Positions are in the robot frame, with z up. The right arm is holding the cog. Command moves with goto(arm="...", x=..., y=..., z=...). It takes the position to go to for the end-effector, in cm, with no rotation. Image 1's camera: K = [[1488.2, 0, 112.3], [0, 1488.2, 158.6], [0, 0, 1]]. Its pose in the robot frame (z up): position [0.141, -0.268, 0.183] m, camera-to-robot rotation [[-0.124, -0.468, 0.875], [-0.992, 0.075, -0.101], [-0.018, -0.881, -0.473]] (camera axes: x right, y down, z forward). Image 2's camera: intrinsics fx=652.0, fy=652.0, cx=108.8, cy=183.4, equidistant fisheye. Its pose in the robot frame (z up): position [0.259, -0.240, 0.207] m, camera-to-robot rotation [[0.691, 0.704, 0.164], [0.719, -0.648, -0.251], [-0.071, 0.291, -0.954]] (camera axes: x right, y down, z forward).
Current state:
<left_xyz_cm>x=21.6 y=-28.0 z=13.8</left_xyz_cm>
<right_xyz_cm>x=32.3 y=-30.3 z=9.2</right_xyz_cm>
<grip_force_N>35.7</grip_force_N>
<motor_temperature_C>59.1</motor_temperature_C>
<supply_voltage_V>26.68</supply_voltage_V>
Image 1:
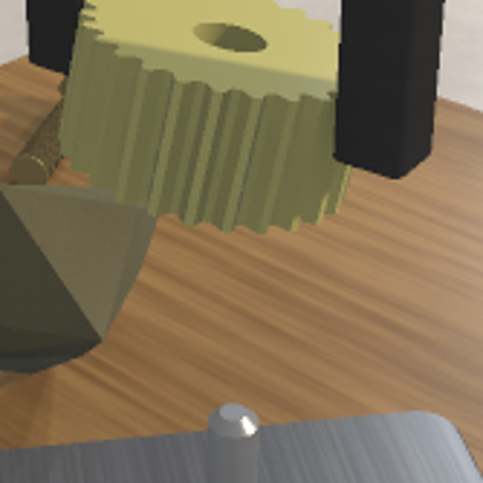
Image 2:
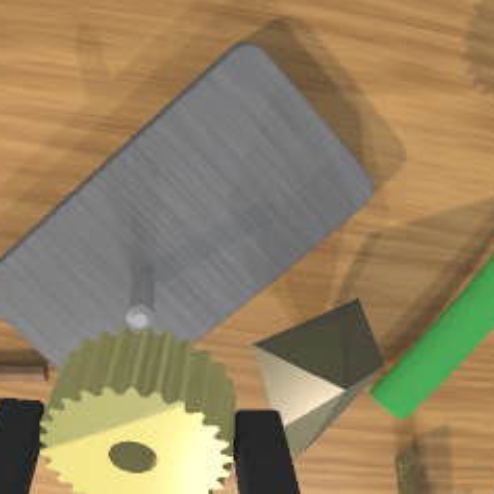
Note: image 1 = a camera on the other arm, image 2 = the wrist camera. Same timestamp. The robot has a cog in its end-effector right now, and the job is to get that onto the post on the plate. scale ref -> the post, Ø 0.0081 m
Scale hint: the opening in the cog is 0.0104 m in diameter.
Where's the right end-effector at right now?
x=32.3 y=-30.3 z=9.2

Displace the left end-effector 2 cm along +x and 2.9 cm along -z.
goto(arm="left", x=23.6, y=-28.0, z=10.9)
